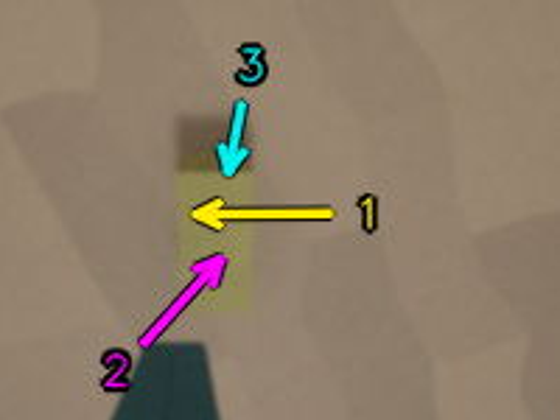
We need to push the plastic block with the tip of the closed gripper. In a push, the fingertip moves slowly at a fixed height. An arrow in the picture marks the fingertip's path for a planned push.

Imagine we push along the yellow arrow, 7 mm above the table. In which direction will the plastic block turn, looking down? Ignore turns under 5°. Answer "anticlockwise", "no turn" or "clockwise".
anticlockwise
